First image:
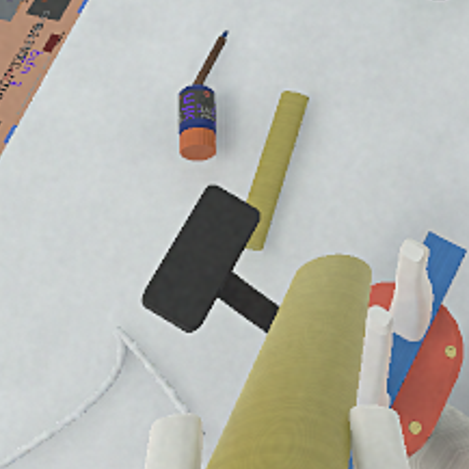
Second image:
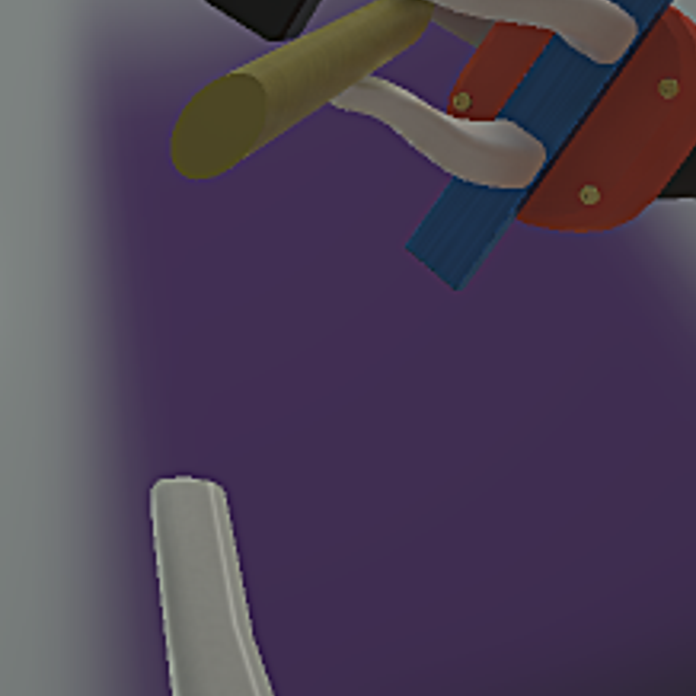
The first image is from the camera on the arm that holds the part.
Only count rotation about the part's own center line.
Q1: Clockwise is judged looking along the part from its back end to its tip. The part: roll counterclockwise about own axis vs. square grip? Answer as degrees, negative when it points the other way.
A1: 9
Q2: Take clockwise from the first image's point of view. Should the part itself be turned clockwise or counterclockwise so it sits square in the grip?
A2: Clockwise
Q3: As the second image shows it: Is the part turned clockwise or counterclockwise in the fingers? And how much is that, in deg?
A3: 9 degrees clockwise
